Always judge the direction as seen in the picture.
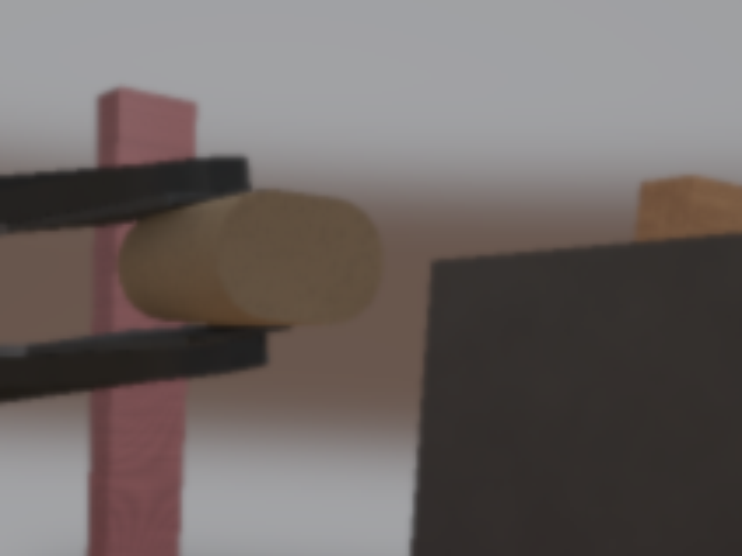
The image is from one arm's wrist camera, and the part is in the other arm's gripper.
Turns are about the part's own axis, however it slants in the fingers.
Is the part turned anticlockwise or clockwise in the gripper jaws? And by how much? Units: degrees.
10.9° clockwise
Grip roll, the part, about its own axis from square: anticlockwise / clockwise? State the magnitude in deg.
10.9° clockwise
